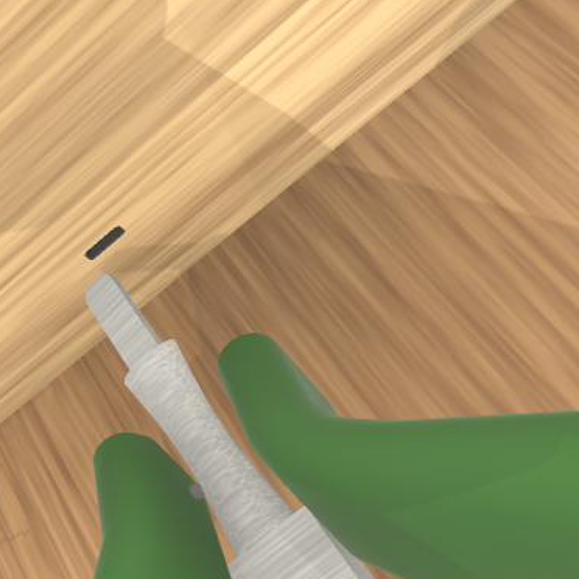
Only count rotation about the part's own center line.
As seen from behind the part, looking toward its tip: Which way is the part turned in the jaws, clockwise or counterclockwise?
counterclockwise
